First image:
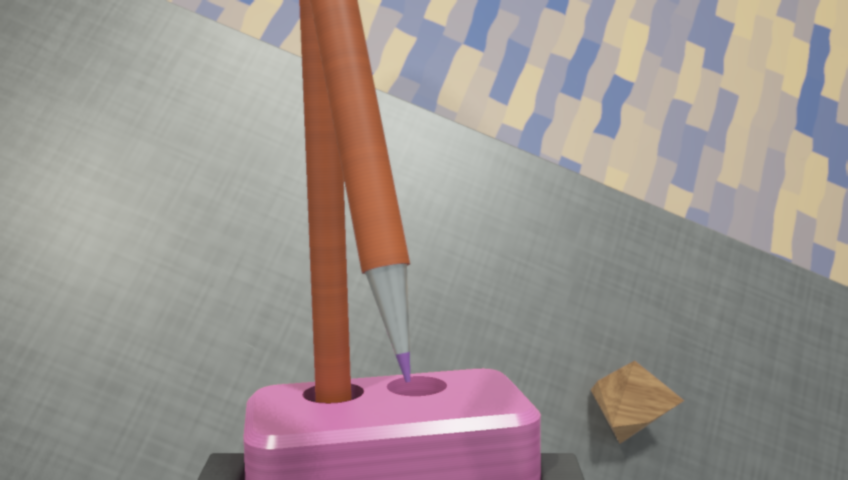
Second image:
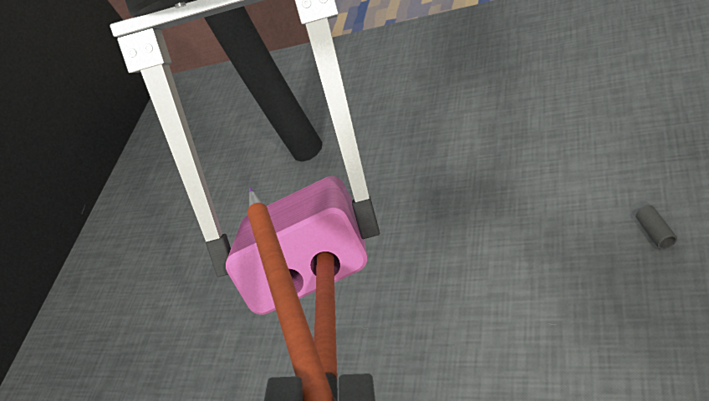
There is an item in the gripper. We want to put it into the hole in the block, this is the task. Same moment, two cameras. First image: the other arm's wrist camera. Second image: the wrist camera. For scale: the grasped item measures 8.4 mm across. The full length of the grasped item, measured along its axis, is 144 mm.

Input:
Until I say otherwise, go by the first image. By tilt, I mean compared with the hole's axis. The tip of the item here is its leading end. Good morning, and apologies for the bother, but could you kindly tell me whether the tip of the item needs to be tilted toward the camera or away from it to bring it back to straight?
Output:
Away

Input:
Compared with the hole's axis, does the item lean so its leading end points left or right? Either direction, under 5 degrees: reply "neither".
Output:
Right

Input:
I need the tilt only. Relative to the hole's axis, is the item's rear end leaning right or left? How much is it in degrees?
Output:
Left, 10 degrees

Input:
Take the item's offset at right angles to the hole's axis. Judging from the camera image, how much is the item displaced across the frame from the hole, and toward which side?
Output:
2 mm toward the left

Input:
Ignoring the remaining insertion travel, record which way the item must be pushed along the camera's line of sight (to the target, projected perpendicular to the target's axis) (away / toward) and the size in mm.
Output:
Away, 55 mm

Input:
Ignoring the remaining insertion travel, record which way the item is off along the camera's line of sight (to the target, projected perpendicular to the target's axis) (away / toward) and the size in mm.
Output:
Toward, 55 mm
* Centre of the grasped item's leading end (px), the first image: (408, 382)
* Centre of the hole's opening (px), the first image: (416, 385)
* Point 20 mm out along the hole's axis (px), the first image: (415, 304)
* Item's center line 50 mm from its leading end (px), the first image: (352, 96)
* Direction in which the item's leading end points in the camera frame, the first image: [0.20, 0.97, -0.15]
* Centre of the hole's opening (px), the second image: (288, 282)
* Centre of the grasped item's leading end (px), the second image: (250, 188)
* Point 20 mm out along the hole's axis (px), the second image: (286, 300)
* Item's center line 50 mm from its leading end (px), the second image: (271, 254)
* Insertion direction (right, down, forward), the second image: [-0.04, -0.30, 0.95]
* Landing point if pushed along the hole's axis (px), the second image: (254, 176)

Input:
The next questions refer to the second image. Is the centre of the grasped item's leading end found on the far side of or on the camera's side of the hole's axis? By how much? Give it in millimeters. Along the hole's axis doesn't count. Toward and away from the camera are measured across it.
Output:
Camera's side, 49 mm

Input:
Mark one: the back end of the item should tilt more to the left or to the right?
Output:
left

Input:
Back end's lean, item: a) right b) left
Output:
a
